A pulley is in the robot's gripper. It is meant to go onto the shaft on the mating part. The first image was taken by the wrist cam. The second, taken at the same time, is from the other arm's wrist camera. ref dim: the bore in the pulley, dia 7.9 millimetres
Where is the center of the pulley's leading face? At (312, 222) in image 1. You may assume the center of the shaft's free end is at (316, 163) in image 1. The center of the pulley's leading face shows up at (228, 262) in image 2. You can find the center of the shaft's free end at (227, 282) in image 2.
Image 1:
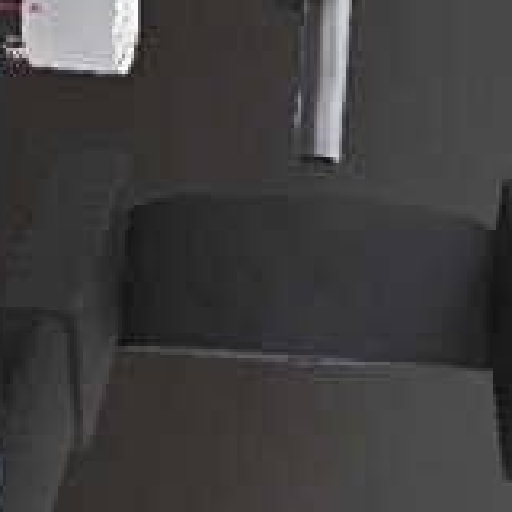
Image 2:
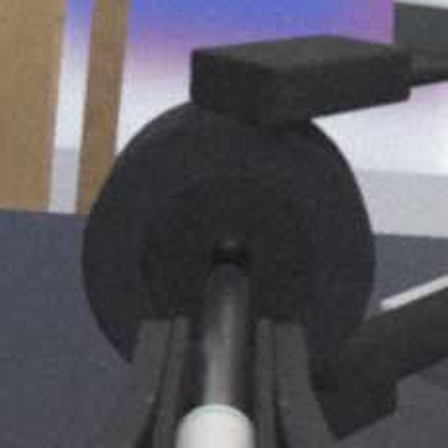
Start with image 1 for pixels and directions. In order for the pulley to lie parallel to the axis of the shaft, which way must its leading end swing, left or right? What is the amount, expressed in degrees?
0.2 deg right
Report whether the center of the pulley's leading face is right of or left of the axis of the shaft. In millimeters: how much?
0.0 mm
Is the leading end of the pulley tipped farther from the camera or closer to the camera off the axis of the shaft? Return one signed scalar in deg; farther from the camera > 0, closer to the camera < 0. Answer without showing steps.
0.0
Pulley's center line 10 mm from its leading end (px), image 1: (307, 291)
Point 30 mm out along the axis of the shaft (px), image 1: (302, 370)
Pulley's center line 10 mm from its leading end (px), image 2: (230, 242)
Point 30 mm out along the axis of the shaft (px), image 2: (231, 222)
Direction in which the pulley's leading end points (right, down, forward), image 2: [0.00, 0.10, -1.00]
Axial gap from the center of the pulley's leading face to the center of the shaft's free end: 8.7 mm
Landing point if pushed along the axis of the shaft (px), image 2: (227, 282)
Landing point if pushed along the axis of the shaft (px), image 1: (316, 163)
